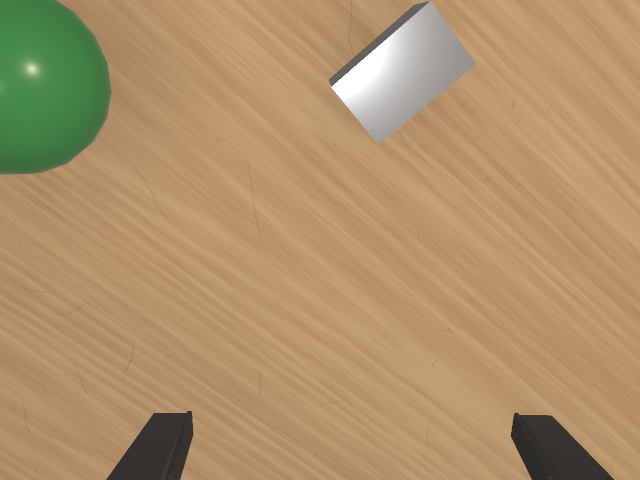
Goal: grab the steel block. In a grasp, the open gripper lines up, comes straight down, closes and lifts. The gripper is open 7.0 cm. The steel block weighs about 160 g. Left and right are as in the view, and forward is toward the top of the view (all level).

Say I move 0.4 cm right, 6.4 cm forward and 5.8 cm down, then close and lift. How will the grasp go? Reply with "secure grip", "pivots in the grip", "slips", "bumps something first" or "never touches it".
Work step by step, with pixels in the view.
Open fingertips: [230, 92] and [484, 96]
Their height above the table: 3.2 cm
Way in: clear.
Between the pads: nothing. They close 0.5 cm short of it.
Answer: never touches it

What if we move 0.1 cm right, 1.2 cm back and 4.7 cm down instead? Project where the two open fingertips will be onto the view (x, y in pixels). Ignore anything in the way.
[228, 356] and [459, 358]

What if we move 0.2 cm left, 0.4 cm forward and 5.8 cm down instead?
[221, 292] and [446, 294]
